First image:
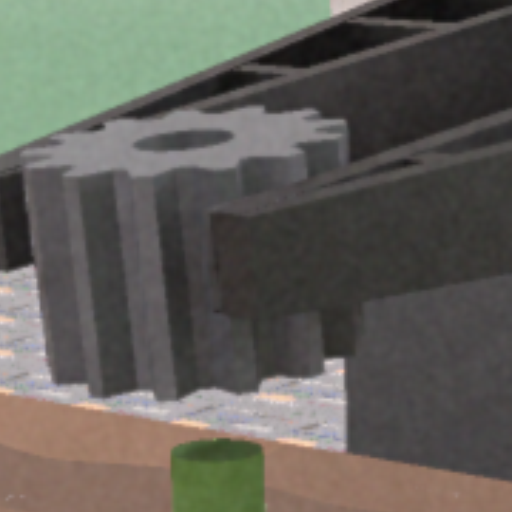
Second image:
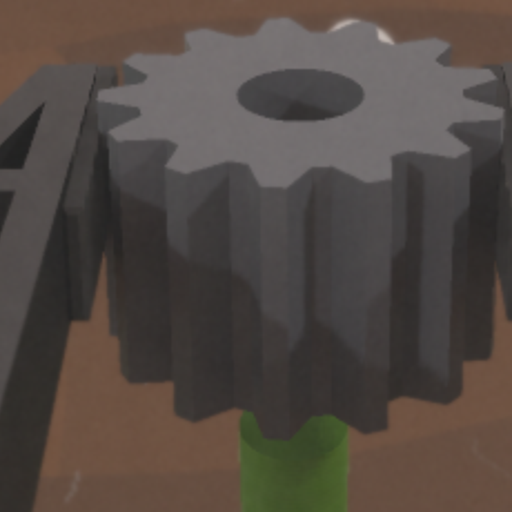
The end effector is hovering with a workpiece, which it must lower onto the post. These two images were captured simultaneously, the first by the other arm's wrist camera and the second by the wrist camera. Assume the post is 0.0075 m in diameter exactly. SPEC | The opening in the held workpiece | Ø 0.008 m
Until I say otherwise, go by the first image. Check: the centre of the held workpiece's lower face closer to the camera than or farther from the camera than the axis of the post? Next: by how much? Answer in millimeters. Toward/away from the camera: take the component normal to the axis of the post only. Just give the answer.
0.3 mm farther

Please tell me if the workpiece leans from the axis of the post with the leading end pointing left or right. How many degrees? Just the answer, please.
4.0° right

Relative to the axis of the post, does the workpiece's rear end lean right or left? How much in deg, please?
4.0° left

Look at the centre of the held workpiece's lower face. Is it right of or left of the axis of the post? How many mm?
0.6 mm left

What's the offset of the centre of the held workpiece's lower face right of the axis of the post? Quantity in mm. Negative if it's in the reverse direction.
-0.6

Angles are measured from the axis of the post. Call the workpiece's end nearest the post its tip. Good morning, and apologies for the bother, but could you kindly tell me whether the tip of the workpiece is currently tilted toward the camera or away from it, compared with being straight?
Away

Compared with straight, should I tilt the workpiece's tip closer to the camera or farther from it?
Closer to the camera.
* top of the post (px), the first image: [217, 450]
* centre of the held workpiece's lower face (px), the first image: [206, 353]
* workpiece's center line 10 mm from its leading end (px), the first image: [193, 229]
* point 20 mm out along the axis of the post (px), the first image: [208, 201]
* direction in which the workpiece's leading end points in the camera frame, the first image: [0.09, 0.94, 0.32]
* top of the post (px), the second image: [293, 424]
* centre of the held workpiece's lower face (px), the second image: [301, 329]
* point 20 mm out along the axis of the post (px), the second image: [291, 176]
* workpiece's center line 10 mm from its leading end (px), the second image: [300, 195]
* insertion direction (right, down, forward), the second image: [0.01, 0.87, 0.49]
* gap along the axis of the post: 7.9 mm
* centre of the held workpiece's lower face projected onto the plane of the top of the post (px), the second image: [302, 422]
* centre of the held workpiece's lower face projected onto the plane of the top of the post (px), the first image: [209, 449]

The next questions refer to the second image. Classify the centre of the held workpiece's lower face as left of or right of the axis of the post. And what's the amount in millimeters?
0.6 mm right

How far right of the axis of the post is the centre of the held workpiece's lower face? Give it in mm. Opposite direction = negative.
0.6

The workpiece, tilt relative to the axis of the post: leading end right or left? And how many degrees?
0.1° left
